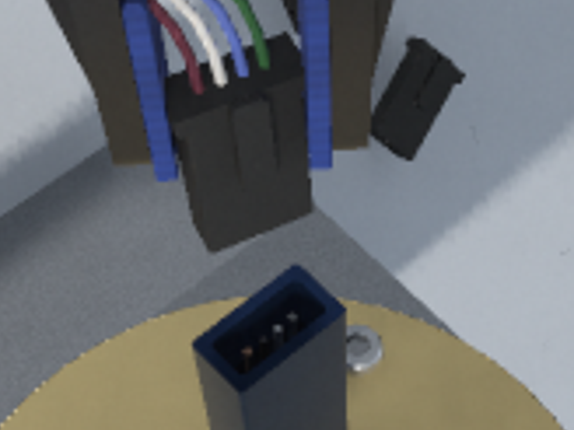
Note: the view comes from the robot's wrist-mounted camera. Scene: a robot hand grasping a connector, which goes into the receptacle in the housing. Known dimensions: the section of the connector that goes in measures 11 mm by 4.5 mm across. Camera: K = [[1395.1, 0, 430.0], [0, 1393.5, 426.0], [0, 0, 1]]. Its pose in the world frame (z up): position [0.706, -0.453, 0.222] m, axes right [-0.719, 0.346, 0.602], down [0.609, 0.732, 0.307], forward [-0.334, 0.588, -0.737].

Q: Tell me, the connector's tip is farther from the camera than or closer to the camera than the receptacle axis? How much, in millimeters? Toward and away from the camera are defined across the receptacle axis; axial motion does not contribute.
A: 6.1 mm farther
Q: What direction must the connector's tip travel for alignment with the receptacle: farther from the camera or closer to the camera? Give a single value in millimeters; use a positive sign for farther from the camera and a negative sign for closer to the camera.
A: -6.1
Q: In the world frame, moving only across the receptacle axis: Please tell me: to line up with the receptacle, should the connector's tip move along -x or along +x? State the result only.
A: +x
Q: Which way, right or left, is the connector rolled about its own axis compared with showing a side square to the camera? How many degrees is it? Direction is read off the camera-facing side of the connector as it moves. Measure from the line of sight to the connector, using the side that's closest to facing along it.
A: 18 degrees right
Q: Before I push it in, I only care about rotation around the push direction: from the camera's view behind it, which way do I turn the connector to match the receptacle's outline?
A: Counterclockwise
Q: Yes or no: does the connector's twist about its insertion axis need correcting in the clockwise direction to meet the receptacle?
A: No
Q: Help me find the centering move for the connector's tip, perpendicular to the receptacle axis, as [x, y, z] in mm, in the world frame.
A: [3.2, 2.9, 4.3]
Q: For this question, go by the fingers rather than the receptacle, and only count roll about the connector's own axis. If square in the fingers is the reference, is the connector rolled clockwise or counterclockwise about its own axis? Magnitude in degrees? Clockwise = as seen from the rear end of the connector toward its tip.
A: 21 degrees counterclockwise
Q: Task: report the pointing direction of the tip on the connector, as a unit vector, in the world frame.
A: [0.00, 0.85, -0.53]
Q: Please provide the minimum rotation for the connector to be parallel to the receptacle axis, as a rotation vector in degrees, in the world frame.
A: [-2, 0, 0]
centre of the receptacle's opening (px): [269, 326]
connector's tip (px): [253, 218]
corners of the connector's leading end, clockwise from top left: [191, 222], [295, 180], [315, 214], [210, 256]
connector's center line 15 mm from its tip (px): [238, 116]
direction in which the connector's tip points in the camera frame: [-0.02, 0.46, 0.89]
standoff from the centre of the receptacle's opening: 10.6 mm
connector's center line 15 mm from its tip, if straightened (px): [242, 119]
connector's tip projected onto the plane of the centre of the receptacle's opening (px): [260, 276]
